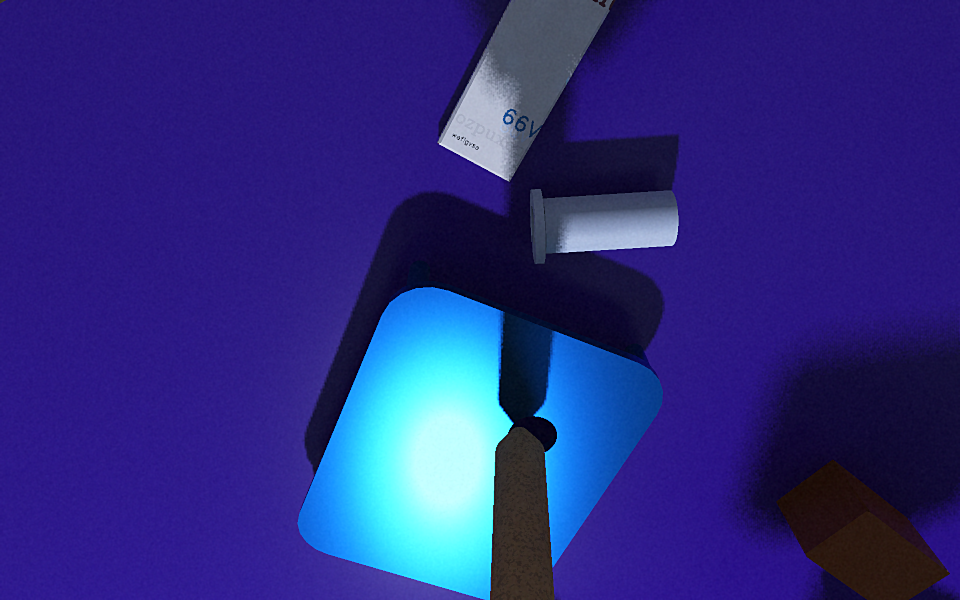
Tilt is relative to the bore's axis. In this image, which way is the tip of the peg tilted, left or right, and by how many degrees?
Right, 3 degrees

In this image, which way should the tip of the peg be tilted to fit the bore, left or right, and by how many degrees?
Left, 3 degrees

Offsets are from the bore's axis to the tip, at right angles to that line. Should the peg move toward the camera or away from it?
away

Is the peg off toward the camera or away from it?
toward

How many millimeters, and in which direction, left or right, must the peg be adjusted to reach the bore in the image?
3 mm, right

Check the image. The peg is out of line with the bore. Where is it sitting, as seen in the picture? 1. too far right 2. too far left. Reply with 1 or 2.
2
